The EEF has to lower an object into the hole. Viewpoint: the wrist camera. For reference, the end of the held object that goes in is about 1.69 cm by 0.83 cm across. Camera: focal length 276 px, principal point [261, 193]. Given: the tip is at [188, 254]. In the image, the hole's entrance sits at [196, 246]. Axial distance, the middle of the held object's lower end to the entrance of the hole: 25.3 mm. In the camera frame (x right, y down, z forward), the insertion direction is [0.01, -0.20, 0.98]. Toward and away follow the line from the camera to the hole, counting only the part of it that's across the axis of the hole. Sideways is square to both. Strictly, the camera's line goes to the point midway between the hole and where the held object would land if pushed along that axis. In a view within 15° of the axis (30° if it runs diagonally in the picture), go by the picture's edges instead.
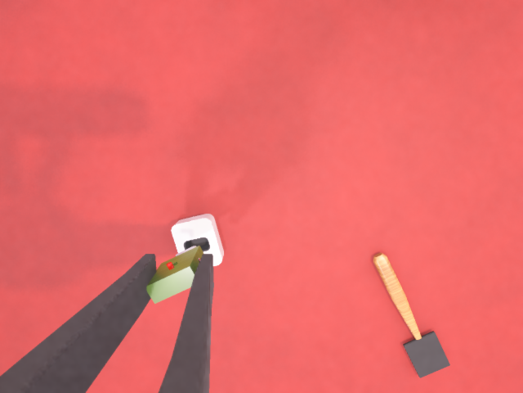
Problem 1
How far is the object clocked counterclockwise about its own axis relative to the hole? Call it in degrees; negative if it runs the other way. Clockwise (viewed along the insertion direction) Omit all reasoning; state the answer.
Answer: +12
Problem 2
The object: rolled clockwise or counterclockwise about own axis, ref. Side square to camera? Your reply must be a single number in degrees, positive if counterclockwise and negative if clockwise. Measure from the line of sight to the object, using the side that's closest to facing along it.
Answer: -36
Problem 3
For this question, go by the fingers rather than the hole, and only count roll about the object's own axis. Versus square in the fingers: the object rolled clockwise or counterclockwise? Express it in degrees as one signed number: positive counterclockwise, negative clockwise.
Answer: +26
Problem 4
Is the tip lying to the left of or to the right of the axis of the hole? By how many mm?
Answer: 2.2 mm left
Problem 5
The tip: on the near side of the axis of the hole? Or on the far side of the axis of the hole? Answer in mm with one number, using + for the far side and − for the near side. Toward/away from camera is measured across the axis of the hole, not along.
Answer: -3.4
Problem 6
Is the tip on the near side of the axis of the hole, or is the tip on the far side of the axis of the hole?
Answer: Near side
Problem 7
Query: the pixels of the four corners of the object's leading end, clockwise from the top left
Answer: [175, 254], [195, 245], [200, 254], [181, 263]
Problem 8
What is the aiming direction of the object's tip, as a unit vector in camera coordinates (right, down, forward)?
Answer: [-0.03, -0.20, 0.98]
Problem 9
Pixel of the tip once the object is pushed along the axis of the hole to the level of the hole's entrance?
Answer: [196, 241]
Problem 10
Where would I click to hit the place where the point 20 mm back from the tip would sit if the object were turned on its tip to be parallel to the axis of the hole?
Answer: [180, 267]
